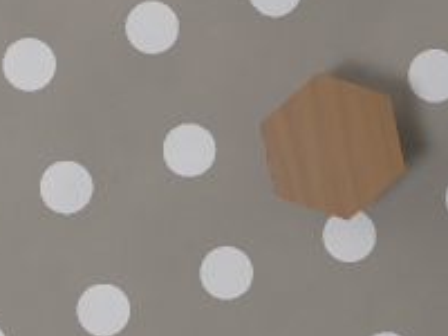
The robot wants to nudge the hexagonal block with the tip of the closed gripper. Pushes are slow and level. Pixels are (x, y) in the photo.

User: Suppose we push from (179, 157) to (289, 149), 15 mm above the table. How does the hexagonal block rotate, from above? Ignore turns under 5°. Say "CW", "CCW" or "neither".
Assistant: neither
